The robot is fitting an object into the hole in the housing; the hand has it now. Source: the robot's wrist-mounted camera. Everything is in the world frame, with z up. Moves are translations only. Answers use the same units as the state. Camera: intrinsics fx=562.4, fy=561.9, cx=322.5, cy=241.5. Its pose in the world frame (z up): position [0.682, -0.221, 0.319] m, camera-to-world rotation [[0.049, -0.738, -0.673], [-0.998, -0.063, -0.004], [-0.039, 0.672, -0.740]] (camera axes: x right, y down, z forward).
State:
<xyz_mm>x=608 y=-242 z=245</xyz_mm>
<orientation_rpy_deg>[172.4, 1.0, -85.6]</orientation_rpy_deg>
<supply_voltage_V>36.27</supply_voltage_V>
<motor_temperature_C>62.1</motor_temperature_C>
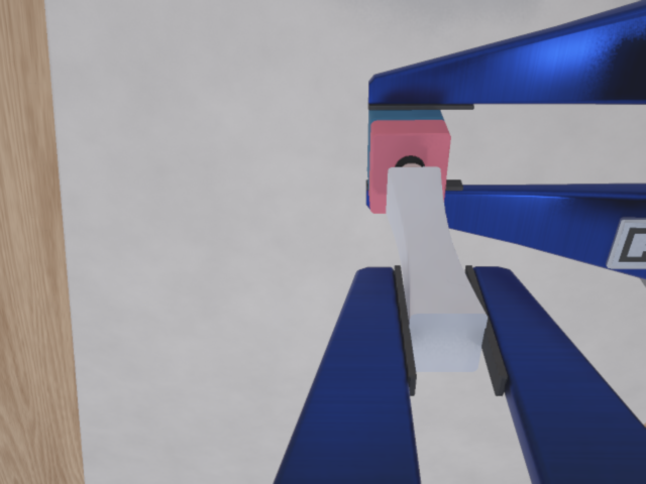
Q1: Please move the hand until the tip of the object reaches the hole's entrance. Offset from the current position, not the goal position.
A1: x=0 y=0 z=-1
